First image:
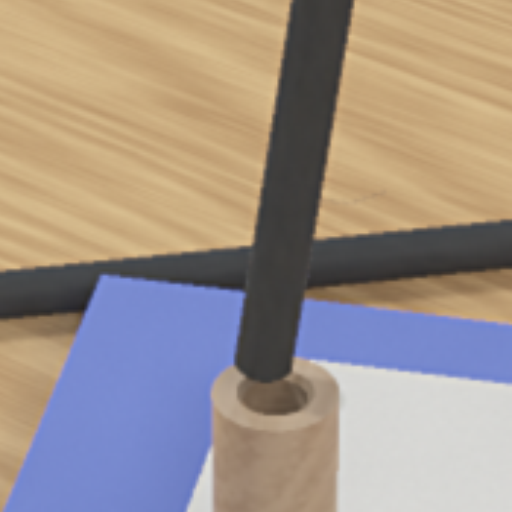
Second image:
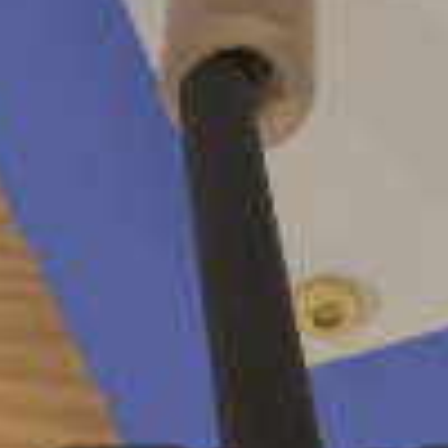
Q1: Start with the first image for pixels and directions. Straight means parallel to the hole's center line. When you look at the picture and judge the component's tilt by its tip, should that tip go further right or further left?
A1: The tip should go further right.
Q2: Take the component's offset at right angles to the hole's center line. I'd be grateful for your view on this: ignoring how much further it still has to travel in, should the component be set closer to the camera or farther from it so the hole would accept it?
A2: closer
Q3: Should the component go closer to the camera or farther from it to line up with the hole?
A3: Closer
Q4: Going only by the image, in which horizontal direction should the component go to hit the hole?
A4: Rightward
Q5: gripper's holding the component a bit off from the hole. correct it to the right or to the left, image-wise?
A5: to the right
